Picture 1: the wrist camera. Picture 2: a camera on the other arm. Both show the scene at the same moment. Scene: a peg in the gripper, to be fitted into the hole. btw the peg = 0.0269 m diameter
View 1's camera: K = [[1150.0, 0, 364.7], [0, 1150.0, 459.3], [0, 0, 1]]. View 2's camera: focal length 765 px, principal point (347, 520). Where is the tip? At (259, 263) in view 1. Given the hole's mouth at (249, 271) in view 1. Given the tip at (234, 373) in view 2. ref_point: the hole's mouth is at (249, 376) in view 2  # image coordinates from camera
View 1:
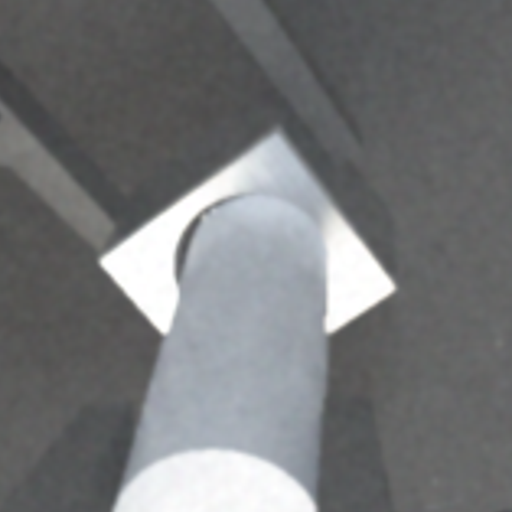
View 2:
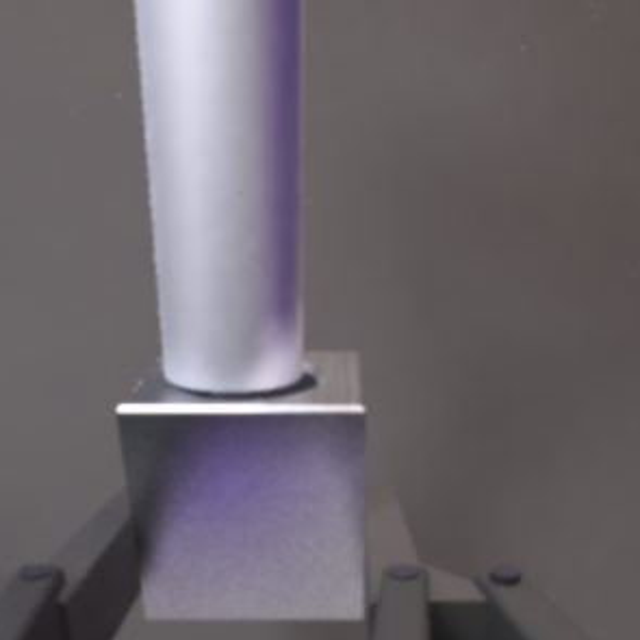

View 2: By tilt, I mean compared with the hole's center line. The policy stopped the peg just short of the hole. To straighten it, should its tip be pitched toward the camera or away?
Its tip should be pitched away from the camera.

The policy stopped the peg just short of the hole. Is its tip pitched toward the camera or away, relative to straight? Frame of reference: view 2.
Its tip is pitched toward the camera.

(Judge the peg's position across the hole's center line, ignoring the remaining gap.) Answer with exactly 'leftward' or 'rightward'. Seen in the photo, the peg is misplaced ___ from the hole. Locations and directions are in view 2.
leftward

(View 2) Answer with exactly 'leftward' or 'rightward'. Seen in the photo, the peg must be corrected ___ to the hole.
rightward
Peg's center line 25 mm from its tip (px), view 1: (251, 320)
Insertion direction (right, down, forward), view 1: [-0.01, -0.51, 0.86]
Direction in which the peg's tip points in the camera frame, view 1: [-0.02, -0.54, 0.84]
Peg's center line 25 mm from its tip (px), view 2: (229, 238)
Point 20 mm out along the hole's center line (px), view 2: (242, 271)
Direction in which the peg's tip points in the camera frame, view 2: [-0.02, 0.91, 0.42]
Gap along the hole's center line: 0.7 mm
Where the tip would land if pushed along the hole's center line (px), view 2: (234, 376)
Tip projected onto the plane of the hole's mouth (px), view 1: (260, 261)

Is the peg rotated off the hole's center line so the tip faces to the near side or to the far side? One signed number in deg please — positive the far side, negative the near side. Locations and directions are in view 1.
-2
